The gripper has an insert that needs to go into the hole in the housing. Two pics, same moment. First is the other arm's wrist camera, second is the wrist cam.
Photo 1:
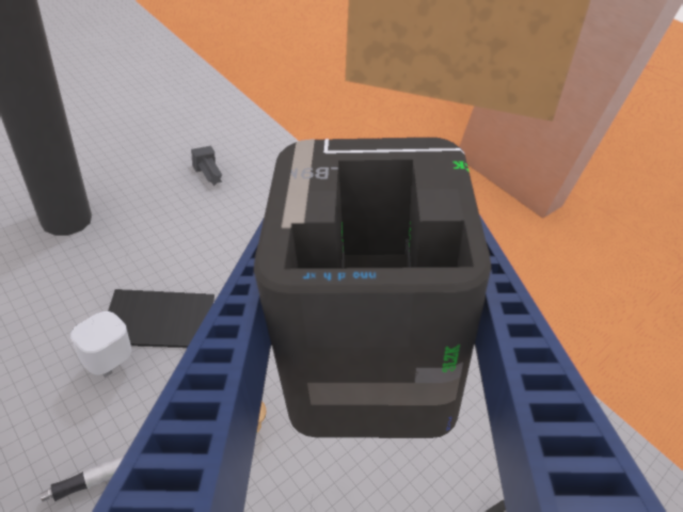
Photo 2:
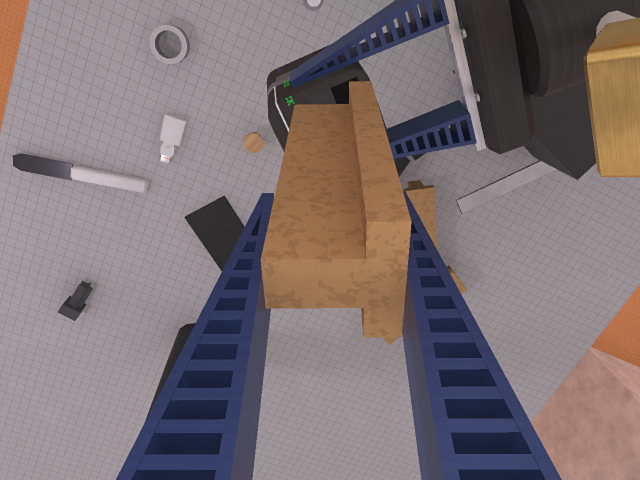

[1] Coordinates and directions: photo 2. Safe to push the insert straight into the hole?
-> Not yet. Swing the insert's tail end 5.8 degrees to the right and 4.5 degrees further from the camera, pivoting on its tip. Turn it 20.8 degrees anticlockwise, as seen from its tail end. Shift the insert 15.7 mm further from the camera. Then slide it straight in.
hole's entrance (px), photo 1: (376, 207)
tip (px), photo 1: (465, 67)
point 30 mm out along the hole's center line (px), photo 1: (376, 79)
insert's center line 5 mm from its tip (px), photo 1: (471, 38)
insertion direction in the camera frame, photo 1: [0.04, 0.71, 0.70]
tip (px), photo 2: (332, 120)
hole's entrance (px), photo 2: (335, 125)
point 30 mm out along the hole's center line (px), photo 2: (343, 149)
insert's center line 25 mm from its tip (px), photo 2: (333, 140)
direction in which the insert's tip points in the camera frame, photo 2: [0.01, -0.52, 0.85]
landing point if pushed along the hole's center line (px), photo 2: (324, 97)
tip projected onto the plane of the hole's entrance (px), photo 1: (448, 208)

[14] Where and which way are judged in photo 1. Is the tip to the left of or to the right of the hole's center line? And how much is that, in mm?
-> 15.6 mm right

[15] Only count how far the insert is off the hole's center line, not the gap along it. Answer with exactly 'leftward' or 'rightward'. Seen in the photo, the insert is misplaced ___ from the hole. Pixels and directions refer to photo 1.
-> rightward
